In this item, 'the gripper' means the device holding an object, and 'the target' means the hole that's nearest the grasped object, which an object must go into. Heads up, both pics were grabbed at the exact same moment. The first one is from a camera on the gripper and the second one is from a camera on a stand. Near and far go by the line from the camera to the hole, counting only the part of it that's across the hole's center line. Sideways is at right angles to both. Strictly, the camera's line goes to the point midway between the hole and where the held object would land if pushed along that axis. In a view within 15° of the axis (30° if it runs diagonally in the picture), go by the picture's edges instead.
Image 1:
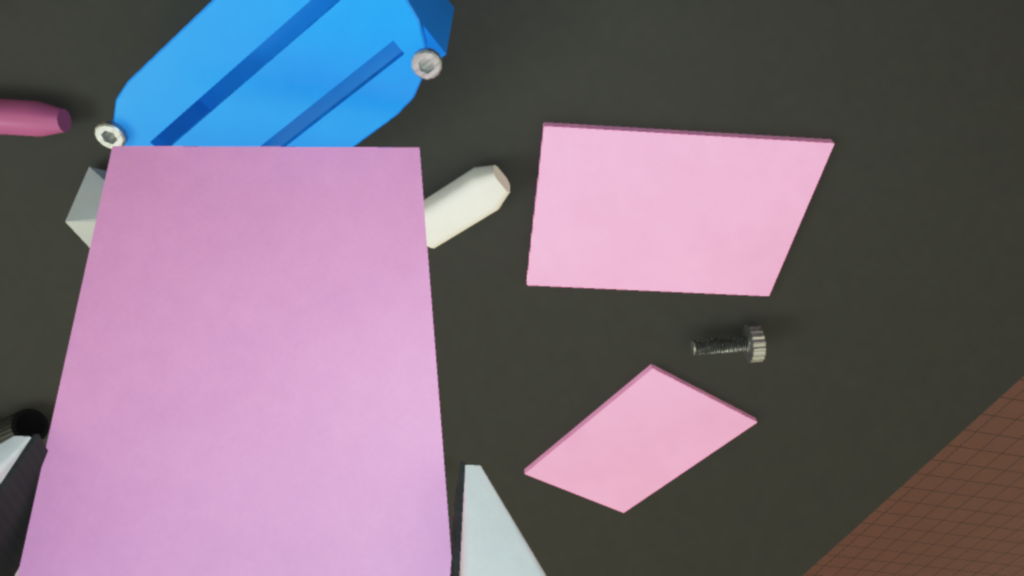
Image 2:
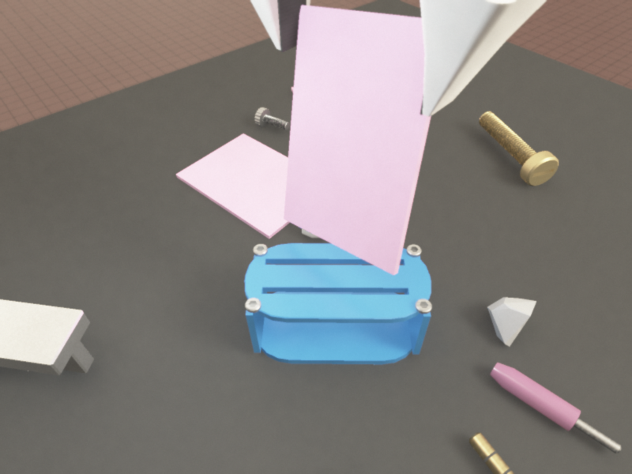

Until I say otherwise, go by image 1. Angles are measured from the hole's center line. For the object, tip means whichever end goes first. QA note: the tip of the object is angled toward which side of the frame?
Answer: Left
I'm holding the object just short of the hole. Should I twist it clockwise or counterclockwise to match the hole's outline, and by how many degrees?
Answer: Counterclockwise, 43 degrees.
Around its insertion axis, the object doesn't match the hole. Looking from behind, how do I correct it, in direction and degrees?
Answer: Counter-clockwise by 43°
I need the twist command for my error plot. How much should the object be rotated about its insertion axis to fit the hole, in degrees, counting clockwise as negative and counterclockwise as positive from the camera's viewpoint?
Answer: 43°
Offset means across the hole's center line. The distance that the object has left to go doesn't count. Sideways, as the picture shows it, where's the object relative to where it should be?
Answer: Too far left
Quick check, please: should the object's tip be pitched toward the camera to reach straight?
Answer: No
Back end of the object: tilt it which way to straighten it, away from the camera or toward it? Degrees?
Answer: Toward the camera, 13°
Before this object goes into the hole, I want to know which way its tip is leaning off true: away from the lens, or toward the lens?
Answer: Toward the lens
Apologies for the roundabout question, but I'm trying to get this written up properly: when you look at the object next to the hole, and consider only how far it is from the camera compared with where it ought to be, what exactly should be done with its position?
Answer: Move it farther from the camera
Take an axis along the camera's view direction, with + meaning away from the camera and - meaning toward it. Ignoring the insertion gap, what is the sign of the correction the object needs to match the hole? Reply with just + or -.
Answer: +
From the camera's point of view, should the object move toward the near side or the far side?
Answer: Toward the far side.
